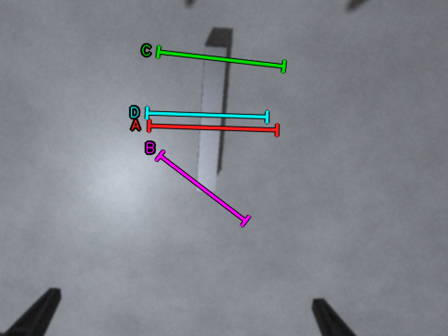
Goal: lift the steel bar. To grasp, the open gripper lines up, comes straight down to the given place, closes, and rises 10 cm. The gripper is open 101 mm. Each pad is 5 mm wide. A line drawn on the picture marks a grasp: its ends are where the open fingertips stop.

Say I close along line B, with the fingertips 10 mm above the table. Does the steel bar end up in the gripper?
No.
